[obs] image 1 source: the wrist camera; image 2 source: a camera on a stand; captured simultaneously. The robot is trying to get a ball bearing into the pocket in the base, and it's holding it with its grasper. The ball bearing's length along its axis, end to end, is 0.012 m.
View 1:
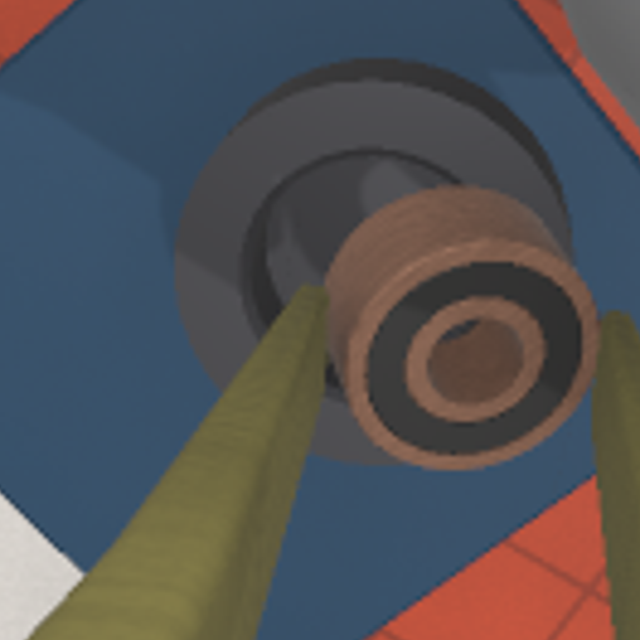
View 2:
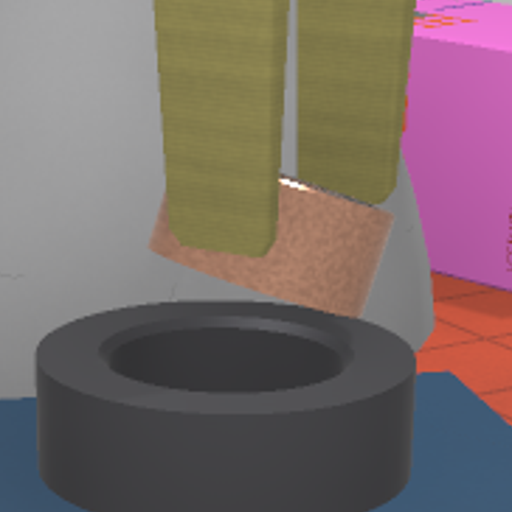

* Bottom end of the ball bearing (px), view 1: (444,300)
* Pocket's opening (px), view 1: (374,282)
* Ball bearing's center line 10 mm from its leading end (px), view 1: (471,353)
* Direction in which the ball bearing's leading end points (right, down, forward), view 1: [-0.28, -0.54, 0.80]
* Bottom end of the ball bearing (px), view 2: (254,281)
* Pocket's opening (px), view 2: (226,352)
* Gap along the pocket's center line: 6.0 mm
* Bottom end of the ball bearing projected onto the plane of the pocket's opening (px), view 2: (253,335)
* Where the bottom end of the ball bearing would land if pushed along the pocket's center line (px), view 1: (446,282)

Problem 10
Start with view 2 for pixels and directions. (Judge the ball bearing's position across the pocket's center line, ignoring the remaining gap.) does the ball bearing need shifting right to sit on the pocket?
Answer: no

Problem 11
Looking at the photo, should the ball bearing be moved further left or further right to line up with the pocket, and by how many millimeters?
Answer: Further left, 2.9 mm

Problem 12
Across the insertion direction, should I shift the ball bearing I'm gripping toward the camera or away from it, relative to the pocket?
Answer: I should shift it toward the camera.

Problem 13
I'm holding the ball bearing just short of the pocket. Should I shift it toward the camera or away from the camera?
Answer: I should shift it toward the camera.

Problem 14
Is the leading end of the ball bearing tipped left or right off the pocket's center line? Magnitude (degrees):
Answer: Left, 16.9 degrees

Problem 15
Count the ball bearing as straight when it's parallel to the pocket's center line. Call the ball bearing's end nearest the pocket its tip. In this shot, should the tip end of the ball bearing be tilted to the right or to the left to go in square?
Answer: It should be tilted to the right.

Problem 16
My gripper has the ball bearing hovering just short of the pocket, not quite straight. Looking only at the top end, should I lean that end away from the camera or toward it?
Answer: Toward the camera.

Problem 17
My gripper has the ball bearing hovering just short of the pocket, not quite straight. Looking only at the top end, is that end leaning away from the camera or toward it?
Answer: Away from the camera.

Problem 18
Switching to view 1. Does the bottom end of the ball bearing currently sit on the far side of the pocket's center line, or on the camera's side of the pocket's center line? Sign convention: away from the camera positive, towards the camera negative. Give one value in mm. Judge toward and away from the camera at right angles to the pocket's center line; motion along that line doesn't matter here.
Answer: -1.5

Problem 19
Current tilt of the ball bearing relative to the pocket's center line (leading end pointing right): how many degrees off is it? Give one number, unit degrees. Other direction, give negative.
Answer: -18.5

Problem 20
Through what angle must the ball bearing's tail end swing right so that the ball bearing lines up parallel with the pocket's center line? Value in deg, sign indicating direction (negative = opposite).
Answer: -18.5
